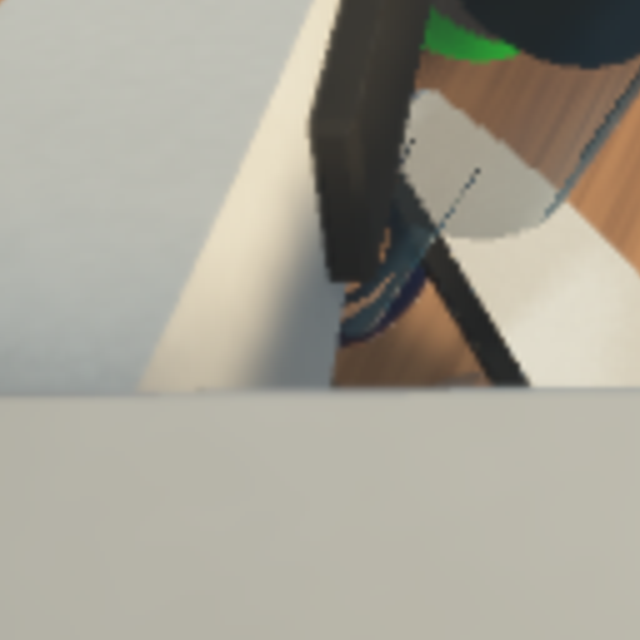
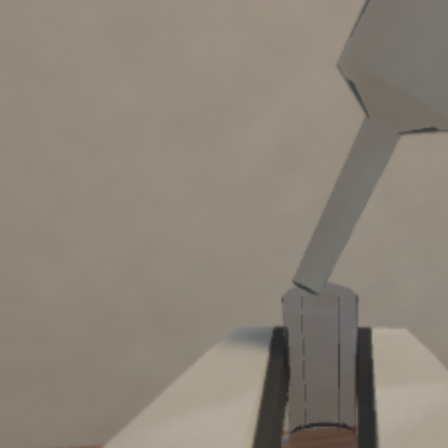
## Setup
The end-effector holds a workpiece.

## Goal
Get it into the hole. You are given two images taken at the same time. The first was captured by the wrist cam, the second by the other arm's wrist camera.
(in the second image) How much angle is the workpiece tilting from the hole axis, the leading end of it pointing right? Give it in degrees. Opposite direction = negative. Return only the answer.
-27
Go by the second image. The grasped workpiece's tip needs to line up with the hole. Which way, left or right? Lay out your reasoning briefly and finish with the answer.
Leading end at (305, 288), hole at (320, 298)
Gap along the axis ≈ 3.7 mm
Pushed straight in, it lands at (306, 317)
Its miss has a component of 13.9 px left
Scale that way ≈ 8.29 px/mm
Offset = 13.9 / 8.29 = 1.7 mm
Answer: right
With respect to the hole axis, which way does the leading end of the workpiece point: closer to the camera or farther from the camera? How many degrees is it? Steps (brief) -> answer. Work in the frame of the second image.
If it were straight, the workpiece would be seen about 65° from end-on
It's seen about 83° from end-on
Its rear end leans 83 - 65 = 18° farther from the camera, so its leading end points closer to the camera
Answer: 18° closer
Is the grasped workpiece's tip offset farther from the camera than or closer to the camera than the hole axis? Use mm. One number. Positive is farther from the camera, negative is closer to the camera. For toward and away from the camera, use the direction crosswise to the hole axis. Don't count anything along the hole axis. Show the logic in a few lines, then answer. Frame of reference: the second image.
Leading end at (305, 288), hole at (320, 298)
Gap along the axis ≈ 3.7 mm
Pushed straight in, it lands at (306, 317)
Its miss has a component of 18.1 px closer to the camera
Scale that way ≈ 3.78 px/mm
Offset = 18.1 / 3.78 = 4.8 mm
Answer: -4.8
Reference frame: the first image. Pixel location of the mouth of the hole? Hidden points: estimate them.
(332, 235)
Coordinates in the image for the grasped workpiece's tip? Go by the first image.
(352, 311)
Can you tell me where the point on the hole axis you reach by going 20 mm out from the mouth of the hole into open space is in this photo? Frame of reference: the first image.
(341, 235)
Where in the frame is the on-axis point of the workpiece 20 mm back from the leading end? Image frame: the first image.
(446, 154)
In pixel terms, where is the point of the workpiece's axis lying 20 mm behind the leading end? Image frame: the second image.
(384, 124)
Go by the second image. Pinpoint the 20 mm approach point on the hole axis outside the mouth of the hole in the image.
(316, 131)
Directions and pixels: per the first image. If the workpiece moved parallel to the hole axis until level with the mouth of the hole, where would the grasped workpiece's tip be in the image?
(350, 309)
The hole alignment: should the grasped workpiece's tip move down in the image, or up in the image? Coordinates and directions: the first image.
up
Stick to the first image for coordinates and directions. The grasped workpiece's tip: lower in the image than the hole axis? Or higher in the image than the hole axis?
lower
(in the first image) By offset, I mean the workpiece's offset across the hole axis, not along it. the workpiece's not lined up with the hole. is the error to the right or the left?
to the right
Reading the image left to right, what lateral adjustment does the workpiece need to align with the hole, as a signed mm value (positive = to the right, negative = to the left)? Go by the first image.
-1.3 mm
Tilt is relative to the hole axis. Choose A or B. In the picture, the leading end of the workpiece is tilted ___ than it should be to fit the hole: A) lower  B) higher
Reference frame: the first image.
A
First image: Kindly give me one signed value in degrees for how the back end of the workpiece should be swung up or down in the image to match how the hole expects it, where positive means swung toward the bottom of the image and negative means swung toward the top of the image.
+29°
